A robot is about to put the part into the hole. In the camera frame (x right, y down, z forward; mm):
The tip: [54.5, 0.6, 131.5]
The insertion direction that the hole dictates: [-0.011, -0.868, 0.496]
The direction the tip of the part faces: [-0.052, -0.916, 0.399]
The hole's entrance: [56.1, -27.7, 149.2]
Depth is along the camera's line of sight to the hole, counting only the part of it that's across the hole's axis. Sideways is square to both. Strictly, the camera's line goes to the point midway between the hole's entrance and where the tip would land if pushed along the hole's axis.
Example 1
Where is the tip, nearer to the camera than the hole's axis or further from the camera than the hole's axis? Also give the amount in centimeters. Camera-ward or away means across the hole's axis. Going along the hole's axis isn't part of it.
0.2 cm nearer

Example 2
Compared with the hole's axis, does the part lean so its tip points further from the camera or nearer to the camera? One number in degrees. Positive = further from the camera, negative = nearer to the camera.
-6.6

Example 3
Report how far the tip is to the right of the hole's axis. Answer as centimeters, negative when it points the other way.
-0.1
